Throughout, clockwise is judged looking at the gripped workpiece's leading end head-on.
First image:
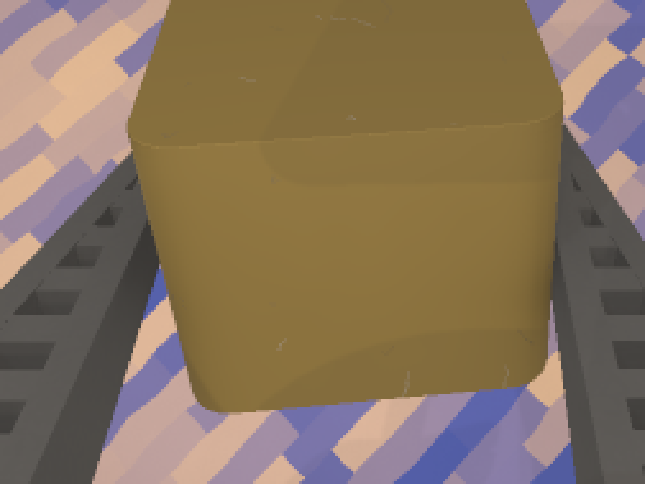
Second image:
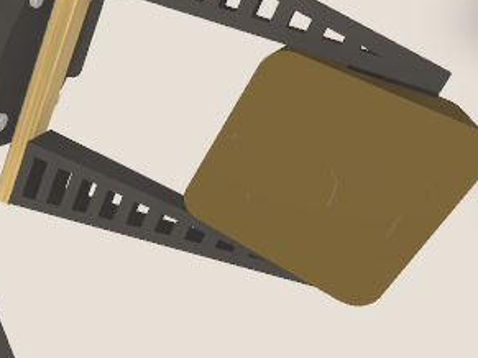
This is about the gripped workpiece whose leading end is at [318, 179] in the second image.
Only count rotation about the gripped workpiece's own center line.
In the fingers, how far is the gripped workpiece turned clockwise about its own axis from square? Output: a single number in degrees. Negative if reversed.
5
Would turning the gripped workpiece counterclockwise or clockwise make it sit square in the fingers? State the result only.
Counterclockwise
